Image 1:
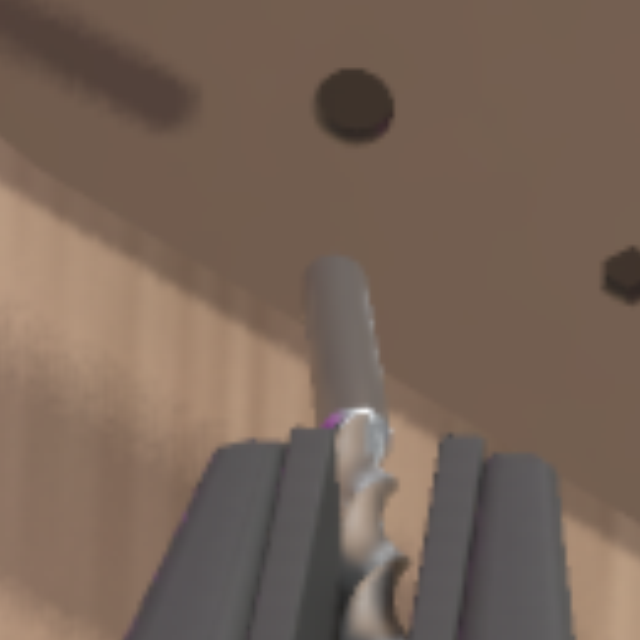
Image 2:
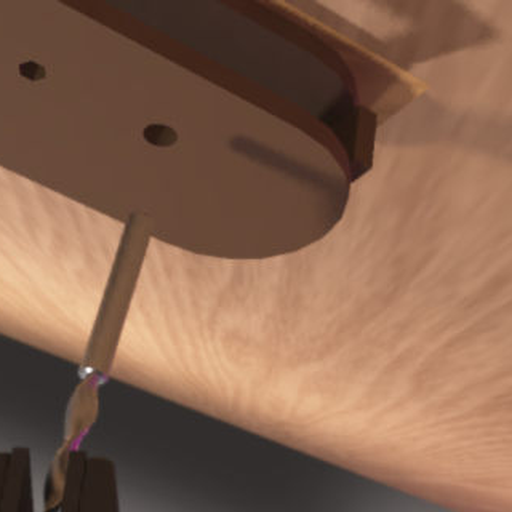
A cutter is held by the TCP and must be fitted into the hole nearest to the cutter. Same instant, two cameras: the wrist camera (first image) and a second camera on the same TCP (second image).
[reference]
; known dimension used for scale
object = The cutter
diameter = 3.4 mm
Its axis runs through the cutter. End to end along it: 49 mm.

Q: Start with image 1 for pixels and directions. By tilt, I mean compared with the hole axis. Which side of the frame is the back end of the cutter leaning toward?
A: Right
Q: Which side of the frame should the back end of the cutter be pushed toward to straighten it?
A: Left
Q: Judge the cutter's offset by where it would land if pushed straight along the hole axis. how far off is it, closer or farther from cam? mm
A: farther, 4.5 mm
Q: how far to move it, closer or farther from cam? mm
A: closer, 4.5 mm
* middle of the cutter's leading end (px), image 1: [333, 283]
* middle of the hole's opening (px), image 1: [353, 107]
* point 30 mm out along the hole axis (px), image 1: [319, 290]
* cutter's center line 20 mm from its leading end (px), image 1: [352, 428]
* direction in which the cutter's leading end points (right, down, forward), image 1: [-0.12, -0.38, 0.92]
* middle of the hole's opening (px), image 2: [160, 135]
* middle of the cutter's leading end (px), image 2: [141, 219]
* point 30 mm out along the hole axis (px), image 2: [123, 338]
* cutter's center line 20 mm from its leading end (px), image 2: [97, 362]
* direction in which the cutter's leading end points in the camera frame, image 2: [0.25, -0.88, 0.40]
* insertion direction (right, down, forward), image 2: [0.15, -0.90, 0.42]
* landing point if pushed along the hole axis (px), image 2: [161, 111]
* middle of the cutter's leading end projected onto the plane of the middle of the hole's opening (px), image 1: [350, 186]
